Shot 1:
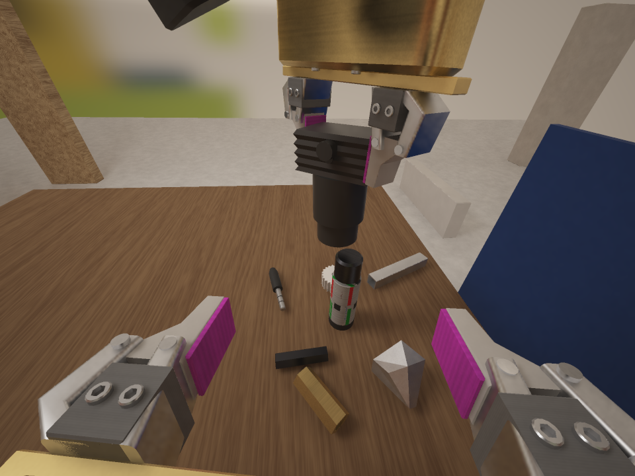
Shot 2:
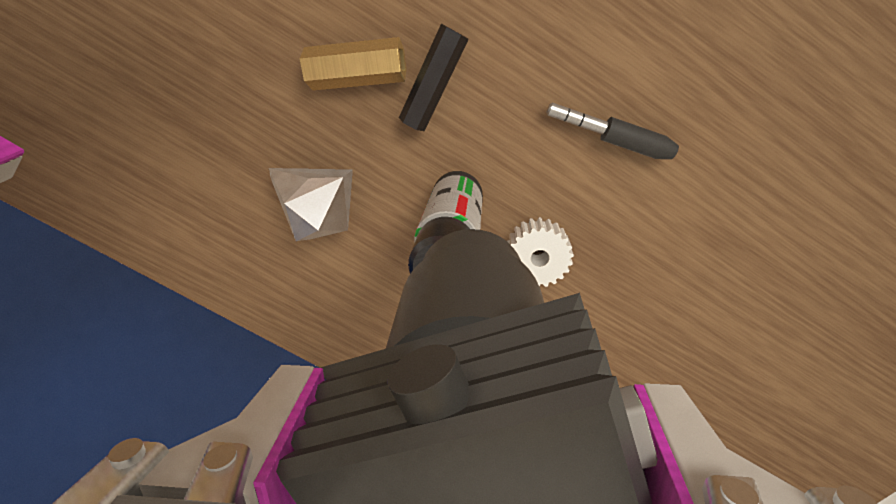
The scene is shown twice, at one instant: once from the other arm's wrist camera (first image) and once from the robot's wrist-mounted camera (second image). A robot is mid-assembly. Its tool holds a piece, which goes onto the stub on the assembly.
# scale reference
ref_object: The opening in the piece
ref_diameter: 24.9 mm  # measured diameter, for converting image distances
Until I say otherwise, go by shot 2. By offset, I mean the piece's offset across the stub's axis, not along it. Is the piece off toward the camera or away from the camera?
toward the camera

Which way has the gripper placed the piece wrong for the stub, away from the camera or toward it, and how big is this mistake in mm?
Toward the camera, 7.1 mm.

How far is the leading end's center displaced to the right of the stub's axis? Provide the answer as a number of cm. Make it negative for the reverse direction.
1.09

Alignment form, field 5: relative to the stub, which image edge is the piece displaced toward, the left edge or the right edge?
Right edge

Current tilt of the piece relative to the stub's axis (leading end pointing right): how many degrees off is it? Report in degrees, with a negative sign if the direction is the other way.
-2.1

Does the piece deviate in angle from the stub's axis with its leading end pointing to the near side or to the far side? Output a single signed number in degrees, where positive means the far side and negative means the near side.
0.4

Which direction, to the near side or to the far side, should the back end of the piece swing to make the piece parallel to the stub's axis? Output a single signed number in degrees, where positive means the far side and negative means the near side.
0.4

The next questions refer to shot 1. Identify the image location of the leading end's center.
(337, 235)

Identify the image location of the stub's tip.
(349, 255)

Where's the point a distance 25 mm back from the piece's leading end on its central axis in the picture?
(338, 209)

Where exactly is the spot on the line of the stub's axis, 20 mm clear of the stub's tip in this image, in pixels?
(352, 237)

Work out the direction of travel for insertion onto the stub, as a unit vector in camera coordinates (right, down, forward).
[-0.02, 0.80, 0.60]

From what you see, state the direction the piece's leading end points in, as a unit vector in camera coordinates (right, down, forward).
[0.00, 0.82, 0.57]

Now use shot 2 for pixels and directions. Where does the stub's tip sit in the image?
(440, 268)

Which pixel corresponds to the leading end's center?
(471, 277)

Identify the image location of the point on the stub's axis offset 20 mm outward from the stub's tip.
(433, 295)

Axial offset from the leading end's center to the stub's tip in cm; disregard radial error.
1.66 cm

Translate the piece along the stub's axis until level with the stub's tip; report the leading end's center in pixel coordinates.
(473, 256)

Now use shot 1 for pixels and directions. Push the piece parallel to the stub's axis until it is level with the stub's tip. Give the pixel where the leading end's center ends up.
(335, 250)
